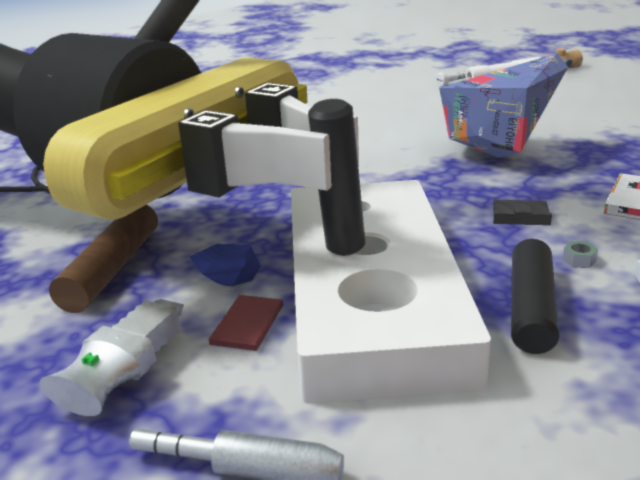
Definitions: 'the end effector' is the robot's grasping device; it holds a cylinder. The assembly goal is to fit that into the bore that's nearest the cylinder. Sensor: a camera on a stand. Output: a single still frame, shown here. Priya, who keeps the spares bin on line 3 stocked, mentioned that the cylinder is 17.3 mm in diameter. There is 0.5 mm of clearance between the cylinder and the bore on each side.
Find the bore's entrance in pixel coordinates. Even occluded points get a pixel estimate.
(366, 243)

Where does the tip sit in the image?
(346, 246)

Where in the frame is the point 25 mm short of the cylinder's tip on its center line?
(340, 196)

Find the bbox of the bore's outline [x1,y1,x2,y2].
[345, 233, 387, 253]

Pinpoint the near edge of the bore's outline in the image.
(367, 253)

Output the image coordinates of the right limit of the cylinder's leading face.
(361, 245)

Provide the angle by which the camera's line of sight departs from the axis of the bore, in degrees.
62°

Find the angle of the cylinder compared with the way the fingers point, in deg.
90°

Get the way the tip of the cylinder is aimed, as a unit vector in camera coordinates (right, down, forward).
[0.11, 0.83, 0.55]

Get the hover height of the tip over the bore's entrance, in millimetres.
1 mm

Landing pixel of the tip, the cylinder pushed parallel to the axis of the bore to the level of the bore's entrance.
(346, 248)

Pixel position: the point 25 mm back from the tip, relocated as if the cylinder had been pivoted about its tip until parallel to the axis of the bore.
(344, 193)

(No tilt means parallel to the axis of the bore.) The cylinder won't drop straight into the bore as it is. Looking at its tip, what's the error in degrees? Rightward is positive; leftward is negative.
+4°

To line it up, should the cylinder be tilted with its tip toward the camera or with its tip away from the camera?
Tilt it 6° with its tip toward the camera.

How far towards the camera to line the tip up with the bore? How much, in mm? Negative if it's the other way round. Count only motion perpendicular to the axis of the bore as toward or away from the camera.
-4

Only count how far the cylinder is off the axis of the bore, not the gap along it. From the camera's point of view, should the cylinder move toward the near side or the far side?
Toward the far side.
